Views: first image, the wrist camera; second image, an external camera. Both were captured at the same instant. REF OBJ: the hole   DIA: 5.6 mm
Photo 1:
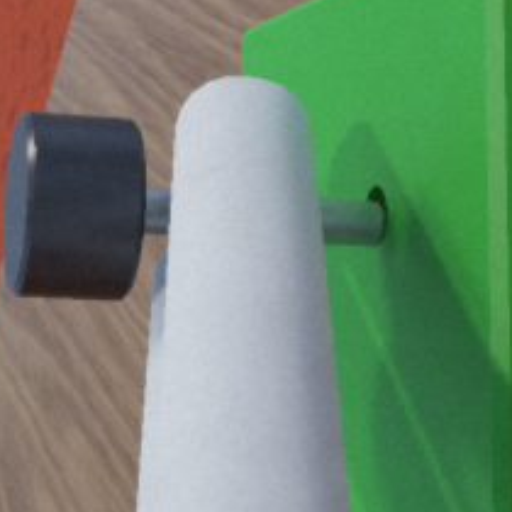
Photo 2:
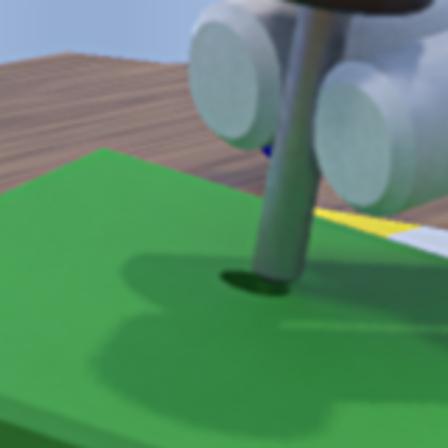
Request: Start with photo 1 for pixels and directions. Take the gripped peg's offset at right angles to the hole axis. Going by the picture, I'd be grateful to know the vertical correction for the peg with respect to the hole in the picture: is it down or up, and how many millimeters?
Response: Up, 0.8 mm
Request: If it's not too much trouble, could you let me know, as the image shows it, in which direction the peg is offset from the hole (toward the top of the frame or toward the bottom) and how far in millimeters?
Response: Toward the bottom of the frame, 0.8 mm
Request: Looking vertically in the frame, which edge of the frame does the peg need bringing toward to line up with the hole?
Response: The top edge
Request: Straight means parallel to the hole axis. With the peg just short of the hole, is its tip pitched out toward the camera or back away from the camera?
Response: Out toward the camera
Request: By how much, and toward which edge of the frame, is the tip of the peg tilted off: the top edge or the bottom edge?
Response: 2.6° toward the bottom edge
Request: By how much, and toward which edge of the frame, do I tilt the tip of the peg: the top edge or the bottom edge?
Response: 2.6° toward the top edge
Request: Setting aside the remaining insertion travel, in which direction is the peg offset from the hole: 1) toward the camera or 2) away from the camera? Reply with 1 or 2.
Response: 1
